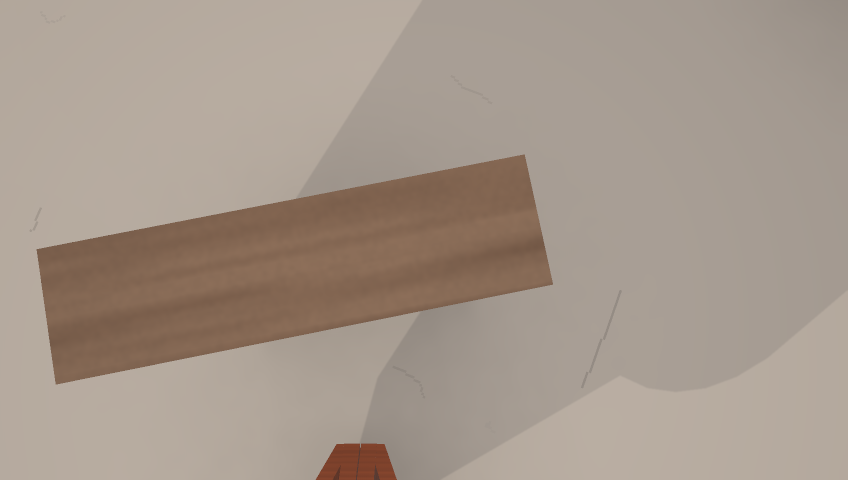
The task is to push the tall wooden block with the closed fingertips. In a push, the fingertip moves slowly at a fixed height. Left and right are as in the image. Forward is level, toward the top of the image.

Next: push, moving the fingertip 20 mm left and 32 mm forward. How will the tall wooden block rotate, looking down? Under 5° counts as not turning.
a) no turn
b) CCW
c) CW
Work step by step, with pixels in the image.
The push goes from (362, 478) to (260, 308).
In the image, it goes mostly up.
The center of mass is at (341, 279). Projected to the push's height, it's at (359, 285).
The push's line passes left of the center of mass.
Pushing up, left of the center of mass, turns it clockwise.
Answer: c

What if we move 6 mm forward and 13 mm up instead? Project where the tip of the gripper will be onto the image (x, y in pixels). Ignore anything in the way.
(355, 460)
